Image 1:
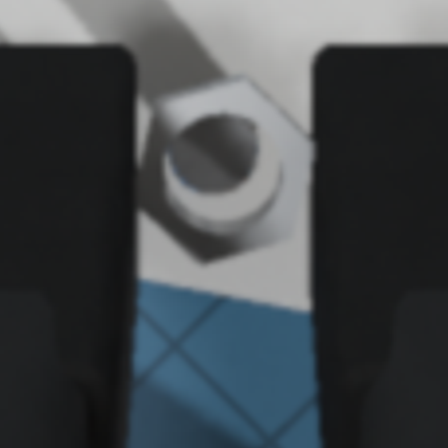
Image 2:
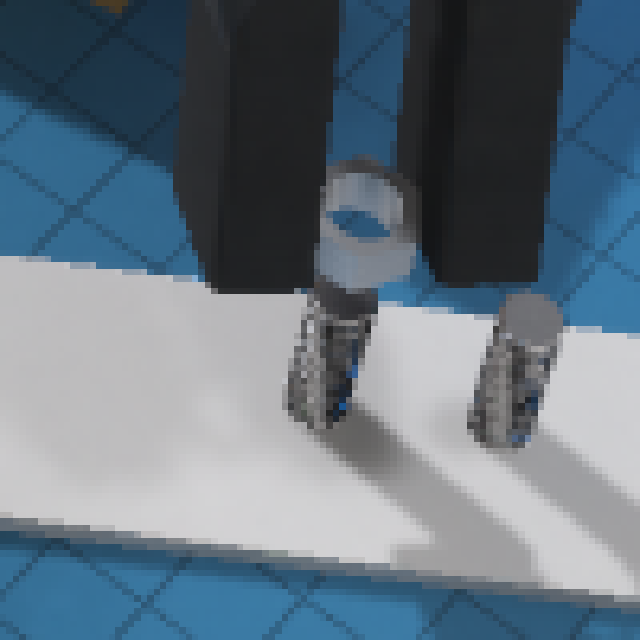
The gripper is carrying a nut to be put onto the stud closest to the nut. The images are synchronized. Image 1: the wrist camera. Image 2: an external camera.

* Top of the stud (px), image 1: [212, 150]
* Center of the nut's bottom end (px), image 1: [222, 162]
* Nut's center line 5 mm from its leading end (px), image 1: [222, 172]
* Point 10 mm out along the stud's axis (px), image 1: [212, 170]
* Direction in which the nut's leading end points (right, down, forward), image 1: [0.00, -0.01, 1.00]
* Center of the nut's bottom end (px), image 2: [353, 242]
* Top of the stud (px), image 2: [345, 294]
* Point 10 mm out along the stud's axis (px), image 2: [364, 224]
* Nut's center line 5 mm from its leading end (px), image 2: [363, 206]
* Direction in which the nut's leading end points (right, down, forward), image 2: [-0.08, 0.73, 0.68]
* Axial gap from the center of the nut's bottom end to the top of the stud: 7.9 mm
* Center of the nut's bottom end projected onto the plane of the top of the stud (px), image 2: [338, 296]
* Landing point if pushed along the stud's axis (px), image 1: [222, 147]
